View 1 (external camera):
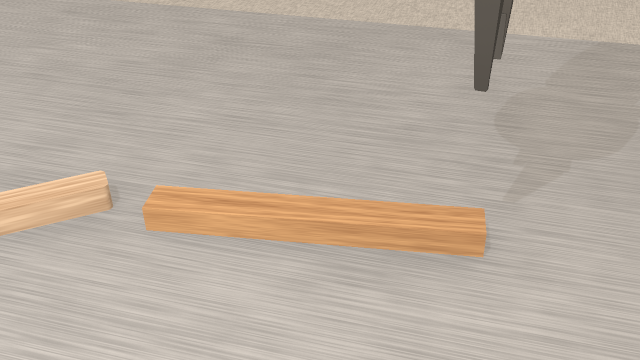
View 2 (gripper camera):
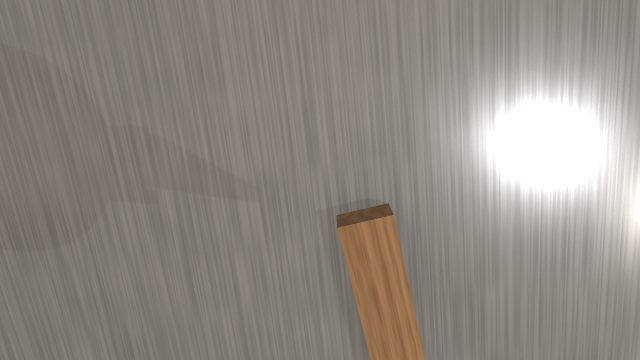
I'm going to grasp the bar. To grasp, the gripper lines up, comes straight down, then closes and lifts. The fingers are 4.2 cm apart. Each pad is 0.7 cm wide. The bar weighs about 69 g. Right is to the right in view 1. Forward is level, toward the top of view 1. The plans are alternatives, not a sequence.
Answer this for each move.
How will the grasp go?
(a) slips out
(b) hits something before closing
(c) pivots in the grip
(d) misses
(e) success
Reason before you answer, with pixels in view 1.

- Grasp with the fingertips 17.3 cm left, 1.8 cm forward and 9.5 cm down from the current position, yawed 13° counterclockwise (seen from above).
Open fingertips: [199, 214] and [217, 179]
Their height above the table: 2.2 cm
Way in: clear.
Between the pads: nothing. They close 0.4 cm short of it.
Answer: d

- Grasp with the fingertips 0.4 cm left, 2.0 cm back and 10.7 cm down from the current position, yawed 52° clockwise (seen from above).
Open fingertips: [438, 248] and [498, 235]
Their height above the table: 1.0 cm
Way in: clear.
The fingers overlap it by 0.8 cm from their tips.
They meet a corner or a slope.
That's too steep for friction to hold.
Answer: a
